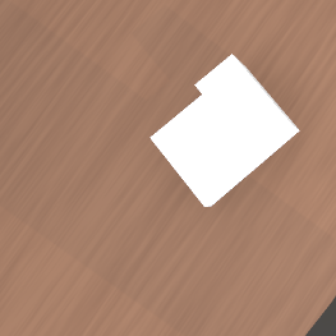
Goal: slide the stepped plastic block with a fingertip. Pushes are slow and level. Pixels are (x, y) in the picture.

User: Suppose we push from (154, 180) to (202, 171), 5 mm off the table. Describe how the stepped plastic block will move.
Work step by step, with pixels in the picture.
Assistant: In the picture, it goes mostly right.
The center of mass is at (234, 124).
The push's line passes below the center of mass.
Pushing right, below the center of mass, turns it counterclockwise.
Answer: It slides, and turns counterclockwise by about 15° (seen from above).
